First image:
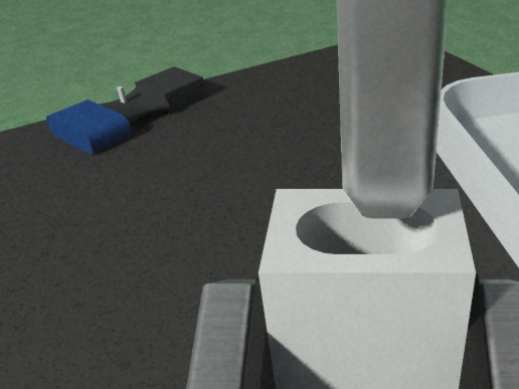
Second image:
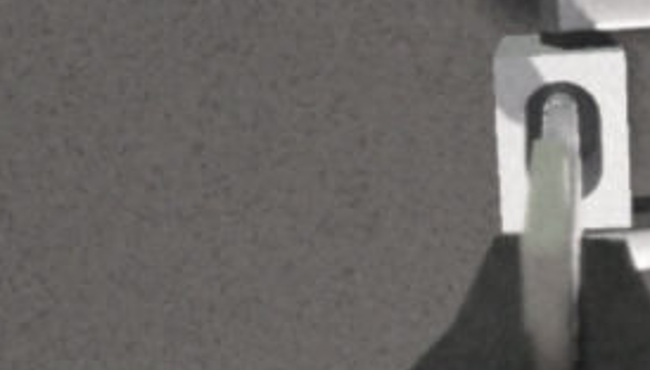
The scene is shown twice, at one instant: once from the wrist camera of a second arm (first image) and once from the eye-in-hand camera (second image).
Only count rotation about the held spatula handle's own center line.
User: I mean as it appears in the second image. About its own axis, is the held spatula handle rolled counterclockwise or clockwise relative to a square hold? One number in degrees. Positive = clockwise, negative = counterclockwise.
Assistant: -4

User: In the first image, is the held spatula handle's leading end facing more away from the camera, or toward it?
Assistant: away
